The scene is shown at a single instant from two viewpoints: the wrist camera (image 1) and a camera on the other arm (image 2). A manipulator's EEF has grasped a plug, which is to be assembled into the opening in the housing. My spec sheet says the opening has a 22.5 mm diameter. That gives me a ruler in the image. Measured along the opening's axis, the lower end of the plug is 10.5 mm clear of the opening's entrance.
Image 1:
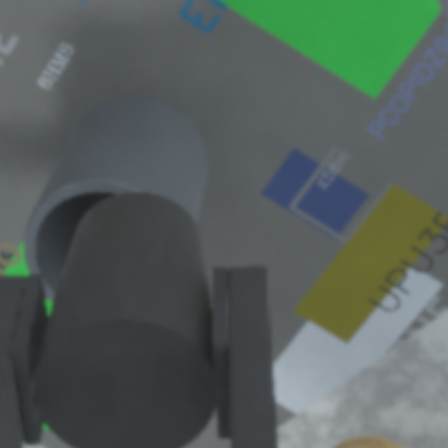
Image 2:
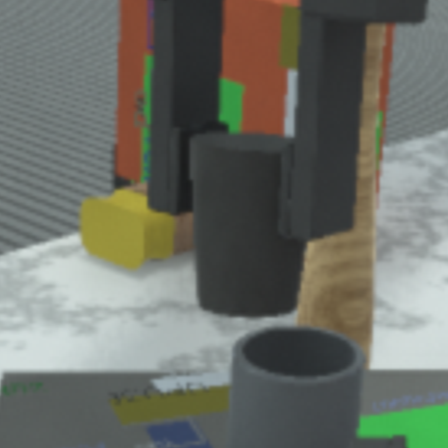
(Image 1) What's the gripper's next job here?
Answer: Swing the plug's back end 7° to the left and 4° toward the viewer, pivoting on its leading end. Shift the plug 4.6 mm to the left and 9.7 mm away from the viewer. Then slide it straight in.

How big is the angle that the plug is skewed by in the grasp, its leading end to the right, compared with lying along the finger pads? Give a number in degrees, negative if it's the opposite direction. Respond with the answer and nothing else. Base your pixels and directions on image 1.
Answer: 0
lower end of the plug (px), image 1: [138, 246]
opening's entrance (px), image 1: [104, 255]
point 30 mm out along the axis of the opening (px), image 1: [64, 364]
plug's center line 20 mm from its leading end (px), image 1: [130, 332]
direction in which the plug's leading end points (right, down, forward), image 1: [0.01, -0.47, 0.88]
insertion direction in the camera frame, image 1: [0.11, -0.37, 0.92]
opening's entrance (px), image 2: [299, 351]
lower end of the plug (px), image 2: [248, 304]
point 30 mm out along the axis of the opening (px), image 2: [311, 210]
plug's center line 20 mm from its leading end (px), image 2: [252, 203]
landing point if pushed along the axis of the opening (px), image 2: [244, 353]
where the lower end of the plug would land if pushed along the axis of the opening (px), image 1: [149, 213]

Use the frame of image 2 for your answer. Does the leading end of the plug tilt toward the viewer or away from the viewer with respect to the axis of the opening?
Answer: toward

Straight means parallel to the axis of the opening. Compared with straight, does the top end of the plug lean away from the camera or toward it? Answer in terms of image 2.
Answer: away
